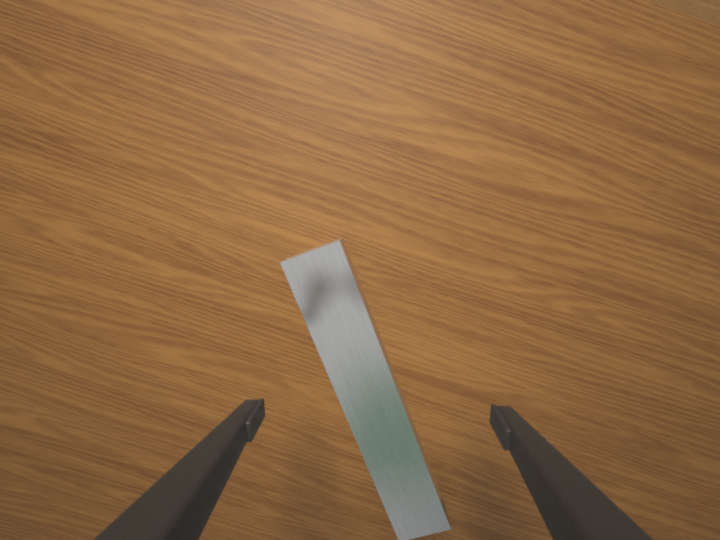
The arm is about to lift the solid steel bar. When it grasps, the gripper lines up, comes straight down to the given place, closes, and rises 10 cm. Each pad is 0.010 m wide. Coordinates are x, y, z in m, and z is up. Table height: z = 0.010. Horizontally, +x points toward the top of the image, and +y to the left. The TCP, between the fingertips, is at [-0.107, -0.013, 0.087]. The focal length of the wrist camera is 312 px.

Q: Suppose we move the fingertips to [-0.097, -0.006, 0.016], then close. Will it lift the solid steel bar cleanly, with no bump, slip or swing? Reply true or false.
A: false
